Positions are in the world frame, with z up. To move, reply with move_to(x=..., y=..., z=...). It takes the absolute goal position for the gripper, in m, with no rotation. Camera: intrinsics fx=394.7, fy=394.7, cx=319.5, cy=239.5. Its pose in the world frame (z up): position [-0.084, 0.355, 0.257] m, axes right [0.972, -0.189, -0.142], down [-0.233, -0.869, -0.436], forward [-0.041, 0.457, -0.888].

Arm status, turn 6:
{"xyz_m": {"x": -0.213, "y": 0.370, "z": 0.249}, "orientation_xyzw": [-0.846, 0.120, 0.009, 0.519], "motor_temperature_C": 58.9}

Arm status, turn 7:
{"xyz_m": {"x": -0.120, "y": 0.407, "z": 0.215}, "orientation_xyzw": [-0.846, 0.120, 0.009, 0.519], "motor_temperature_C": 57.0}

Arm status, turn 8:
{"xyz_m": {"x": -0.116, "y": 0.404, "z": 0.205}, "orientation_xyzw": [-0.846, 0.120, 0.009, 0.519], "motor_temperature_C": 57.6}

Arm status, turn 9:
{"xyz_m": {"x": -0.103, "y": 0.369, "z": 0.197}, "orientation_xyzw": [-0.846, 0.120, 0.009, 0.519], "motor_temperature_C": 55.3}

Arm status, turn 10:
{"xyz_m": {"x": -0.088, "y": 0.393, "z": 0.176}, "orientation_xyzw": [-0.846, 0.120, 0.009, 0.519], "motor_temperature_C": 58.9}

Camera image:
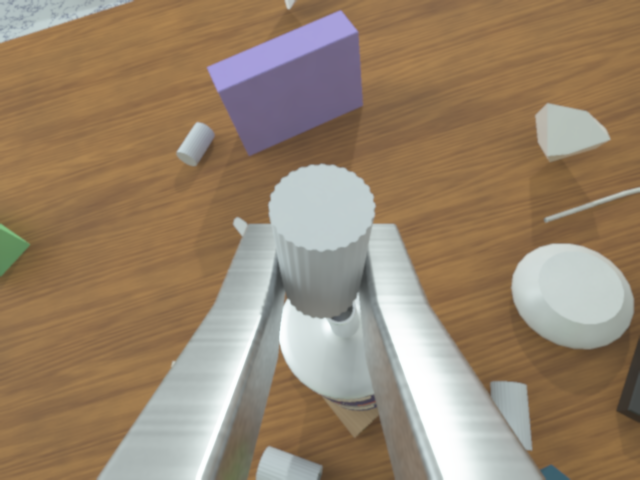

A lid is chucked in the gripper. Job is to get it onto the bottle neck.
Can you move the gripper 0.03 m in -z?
move_to(x=-0.088, y=0.393, z=0.146)
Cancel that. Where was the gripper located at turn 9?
{"x": -0.103, "y": 0.369, "z": 0.197}
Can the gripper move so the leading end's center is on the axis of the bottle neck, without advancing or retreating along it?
move_to(x=-0.087, y=0.399, z=0.176)
